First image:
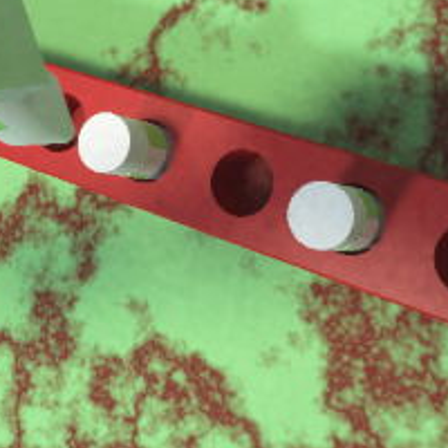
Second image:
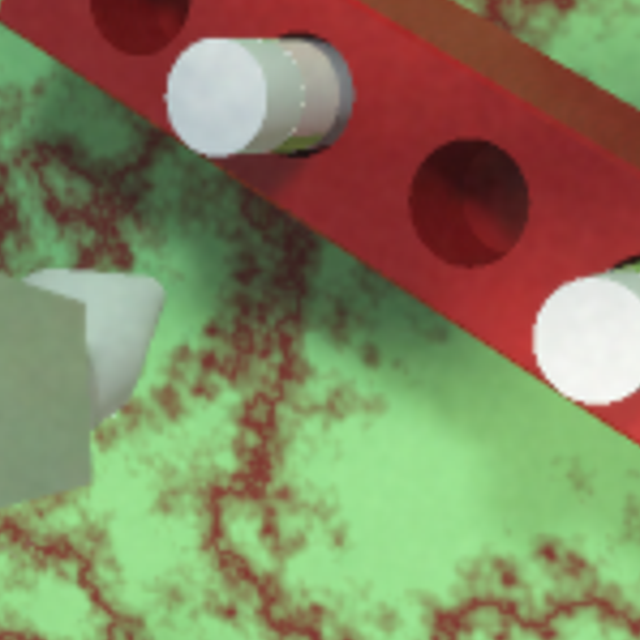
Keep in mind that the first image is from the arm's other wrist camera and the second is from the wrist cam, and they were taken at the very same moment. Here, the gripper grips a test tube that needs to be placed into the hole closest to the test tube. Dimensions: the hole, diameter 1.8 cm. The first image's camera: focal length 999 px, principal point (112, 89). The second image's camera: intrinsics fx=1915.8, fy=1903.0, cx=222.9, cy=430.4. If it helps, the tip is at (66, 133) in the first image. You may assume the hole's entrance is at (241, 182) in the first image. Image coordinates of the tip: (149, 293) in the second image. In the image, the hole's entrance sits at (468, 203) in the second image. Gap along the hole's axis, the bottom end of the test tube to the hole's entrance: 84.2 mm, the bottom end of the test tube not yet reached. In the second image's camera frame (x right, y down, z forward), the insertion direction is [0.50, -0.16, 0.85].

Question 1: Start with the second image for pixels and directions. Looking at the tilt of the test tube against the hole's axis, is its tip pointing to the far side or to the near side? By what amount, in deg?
near side, 4°

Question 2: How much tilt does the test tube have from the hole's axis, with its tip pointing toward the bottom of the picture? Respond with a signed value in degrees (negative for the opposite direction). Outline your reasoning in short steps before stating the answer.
Tip at (149, 293)
10 mm back along its center line: (94, 329)
If it were straight, that would be at (93, 304)
The difference has a component of 25.6 px toward the bottom of the picture
At about 10.26 px/mm, that's 25.6 / 10.26 = 2.5 mm
Its rear end leans asin(2.5 / 10) = 14° that way, so its tip points toward the top of the picture
Answer: -14

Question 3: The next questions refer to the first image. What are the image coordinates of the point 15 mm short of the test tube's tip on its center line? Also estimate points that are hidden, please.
(22, 103)

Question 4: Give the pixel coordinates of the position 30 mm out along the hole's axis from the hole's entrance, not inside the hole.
(193, 174)

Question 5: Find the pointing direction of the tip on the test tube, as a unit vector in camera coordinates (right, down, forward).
[0.50, 0.40, 0.77]

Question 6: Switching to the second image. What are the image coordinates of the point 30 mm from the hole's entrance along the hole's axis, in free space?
(374, 217)

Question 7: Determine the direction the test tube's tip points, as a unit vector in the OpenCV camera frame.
[0.50, -0.41, 0.76]

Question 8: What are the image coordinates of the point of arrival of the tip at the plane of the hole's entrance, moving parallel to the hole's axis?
(473, 233)

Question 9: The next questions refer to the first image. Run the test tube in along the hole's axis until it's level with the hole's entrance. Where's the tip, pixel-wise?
(235, 168)
